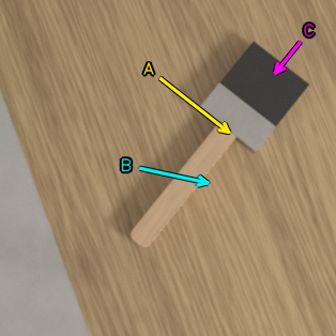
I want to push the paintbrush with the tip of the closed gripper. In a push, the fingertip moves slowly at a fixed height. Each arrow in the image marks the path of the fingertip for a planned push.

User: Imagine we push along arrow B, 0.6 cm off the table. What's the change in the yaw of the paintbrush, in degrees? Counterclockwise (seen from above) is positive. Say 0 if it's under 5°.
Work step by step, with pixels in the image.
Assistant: The push goes from (140, 168) to (207, 182).
In the image, it goes mostly right.
The center of mass is at (227, 130).
The push's line passes below the center of mass.
Pushing right, below the center of mass, turns it counterclockwise.
Answer: 19
